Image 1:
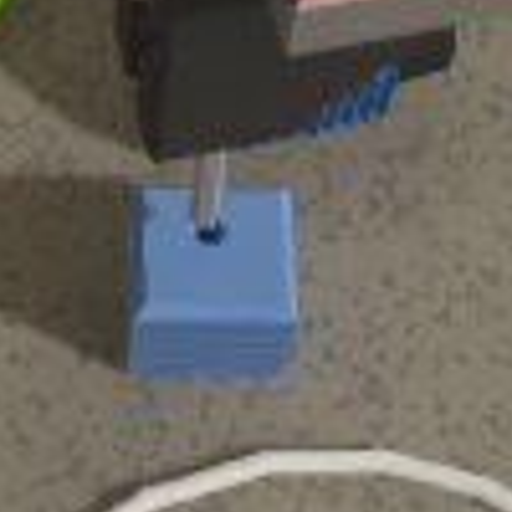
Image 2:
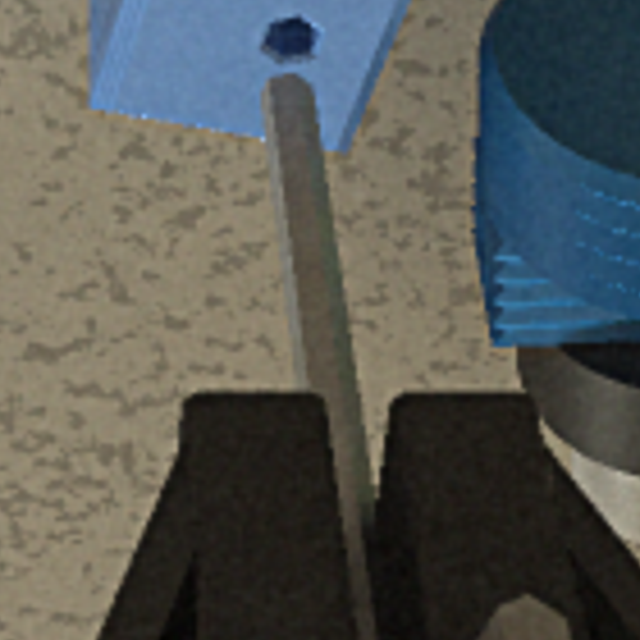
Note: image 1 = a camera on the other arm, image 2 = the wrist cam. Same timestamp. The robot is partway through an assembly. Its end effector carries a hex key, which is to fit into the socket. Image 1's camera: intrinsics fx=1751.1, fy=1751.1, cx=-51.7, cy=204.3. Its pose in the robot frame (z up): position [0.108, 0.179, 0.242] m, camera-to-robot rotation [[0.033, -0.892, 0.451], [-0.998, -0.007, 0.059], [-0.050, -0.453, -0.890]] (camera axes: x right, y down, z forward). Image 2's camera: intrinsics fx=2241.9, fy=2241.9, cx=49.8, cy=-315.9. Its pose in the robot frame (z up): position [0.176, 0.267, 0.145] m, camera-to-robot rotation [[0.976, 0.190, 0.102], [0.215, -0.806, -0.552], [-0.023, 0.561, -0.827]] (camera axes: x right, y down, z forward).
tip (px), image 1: [203, 217]
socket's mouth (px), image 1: [208, 230]
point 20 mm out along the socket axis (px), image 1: [221, 162]
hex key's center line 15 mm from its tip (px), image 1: [210, 162]
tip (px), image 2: [286, 89]
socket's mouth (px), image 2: [292, 41]
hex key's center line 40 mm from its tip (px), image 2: [354, 586]
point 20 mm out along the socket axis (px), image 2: [312, 248]
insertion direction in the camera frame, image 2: [0.02, -0.56, 0.83]
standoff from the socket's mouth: 6.6 mm
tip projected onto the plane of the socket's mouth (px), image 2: [280, 25]
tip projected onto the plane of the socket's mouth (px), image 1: [199, 239]
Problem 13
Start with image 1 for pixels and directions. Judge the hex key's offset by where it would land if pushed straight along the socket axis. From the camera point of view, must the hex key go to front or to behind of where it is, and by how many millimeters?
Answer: To behind, 1.5 mm
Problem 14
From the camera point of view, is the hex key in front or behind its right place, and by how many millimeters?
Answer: In front, 1.5 mm
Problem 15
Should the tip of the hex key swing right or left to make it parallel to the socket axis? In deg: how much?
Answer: left, 1 degree
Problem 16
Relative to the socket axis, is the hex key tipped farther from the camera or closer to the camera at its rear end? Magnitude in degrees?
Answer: farther, 1 degree
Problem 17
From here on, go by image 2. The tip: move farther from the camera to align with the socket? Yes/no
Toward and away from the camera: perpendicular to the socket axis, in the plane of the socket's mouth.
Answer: yes
